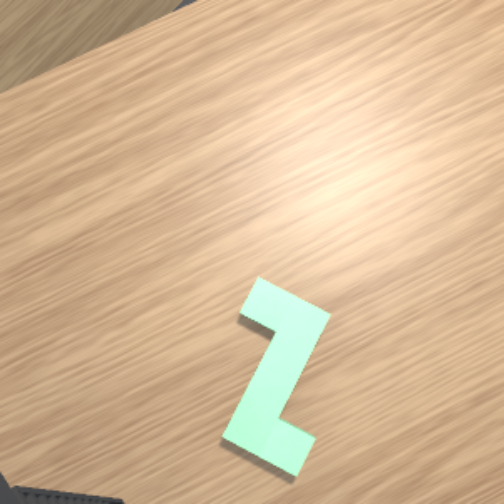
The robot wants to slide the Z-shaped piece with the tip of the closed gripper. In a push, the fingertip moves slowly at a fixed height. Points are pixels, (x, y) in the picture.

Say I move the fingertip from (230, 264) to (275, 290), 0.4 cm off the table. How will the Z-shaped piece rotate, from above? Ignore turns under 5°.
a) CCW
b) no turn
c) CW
c

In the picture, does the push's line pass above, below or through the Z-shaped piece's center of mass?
Above it

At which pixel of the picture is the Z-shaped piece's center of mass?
(276, 374)
